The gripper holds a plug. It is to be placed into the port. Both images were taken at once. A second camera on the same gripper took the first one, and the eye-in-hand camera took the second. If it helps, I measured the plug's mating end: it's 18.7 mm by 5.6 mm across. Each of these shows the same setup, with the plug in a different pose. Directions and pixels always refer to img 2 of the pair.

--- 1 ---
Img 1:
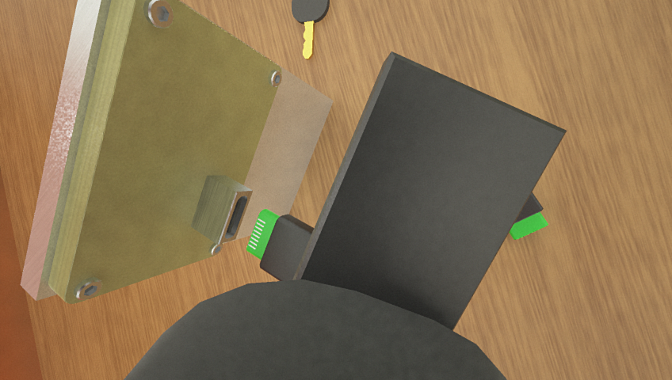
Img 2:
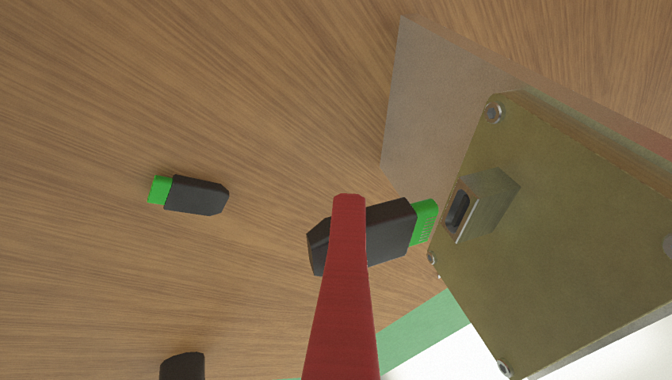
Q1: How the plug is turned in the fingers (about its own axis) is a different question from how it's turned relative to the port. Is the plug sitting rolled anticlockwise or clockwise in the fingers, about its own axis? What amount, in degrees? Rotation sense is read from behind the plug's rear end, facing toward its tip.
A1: 0 deg

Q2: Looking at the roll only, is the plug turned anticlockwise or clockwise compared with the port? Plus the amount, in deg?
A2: 0 deg

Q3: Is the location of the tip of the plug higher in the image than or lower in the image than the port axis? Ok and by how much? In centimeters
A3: 0.0 cm

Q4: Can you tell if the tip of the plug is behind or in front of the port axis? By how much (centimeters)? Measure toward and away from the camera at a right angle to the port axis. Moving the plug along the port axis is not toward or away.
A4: 0.0 cm

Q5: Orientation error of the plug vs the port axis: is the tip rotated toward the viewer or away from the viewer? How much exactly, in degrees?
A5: 0 deg

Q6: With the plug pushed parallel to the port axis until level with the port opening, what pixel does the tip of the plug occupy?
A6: (456, 212)

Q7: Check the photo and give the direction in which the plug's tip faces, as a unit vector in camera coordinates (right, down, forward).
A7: [0.95, -0.23, 0.23]

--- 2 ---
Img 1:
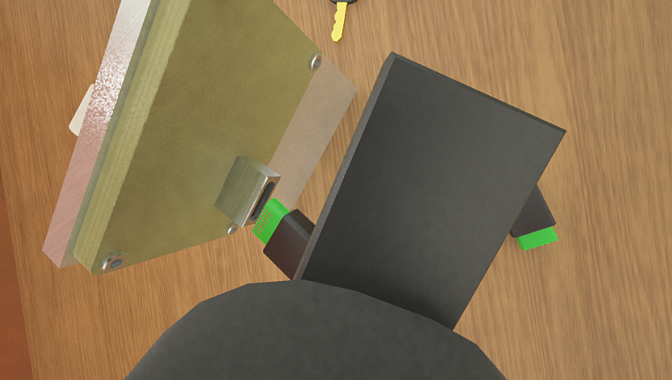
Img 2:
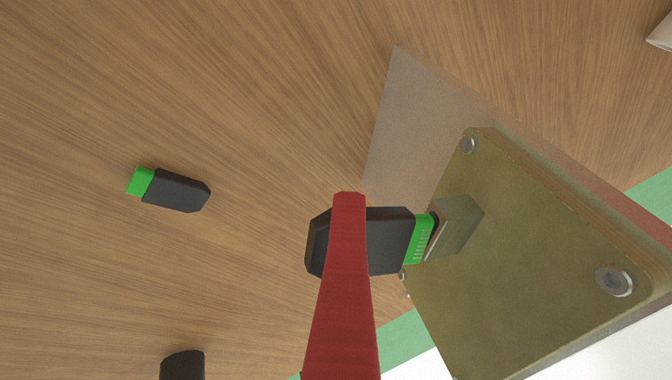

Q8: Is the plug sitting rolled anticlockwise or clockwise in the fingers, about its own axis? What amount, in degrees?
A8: Anticlockwise, 17 deg

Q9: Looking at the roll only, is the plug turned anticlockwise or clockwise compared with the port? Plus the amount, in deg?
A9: Anticlockwise, 16 deg

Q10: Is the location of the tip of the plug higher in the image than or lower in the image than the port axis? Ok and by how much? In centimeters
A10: Lower, 0.2 cm

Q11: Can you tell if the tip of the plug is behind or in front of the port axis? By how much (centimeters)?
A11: In front, 0.4 cm

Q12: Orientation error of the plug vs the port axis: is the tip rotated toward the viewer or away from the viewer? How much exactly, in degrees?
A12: Away, 6 deg

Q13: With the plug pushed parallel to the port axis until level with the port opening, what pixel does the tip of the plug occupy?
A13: (435, 236)

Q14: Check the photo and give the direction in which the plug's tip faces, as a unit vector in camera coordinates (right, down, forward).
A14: [0.93, 0.01, 0.37]

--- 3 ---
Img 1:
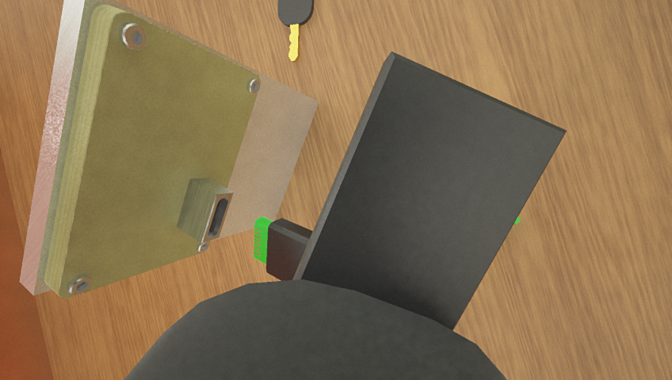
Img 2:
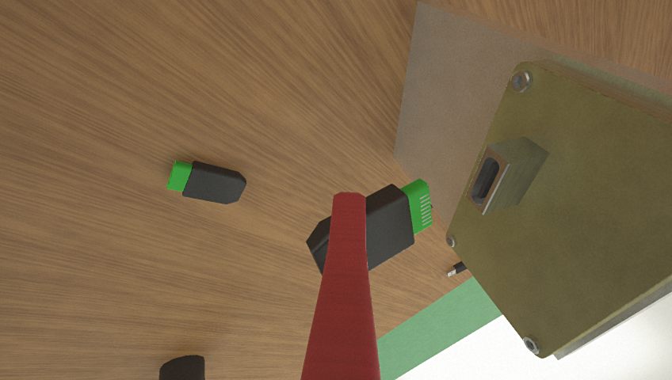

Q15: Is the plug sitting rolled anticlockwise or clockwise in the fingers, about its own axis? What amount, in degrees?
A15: Anticlockwise, 14 deg

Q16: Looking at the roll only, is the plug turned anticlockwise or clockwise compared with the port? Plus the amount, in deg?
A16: Anticlockwise, 12 deg

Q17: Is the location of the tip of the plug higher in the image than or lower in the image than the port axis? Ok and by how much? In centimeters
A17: Lower, 0.1 cm

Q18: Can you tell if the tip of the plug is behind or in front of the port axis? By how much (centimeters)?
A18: Behind, 0.2 cm

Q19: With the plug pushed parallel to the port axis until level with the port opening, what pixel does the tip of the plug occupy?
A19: (481, 186)

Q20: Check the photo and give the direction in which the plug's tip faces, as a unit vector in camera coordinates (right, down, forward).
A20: [0.87, -0.44, 0.21]
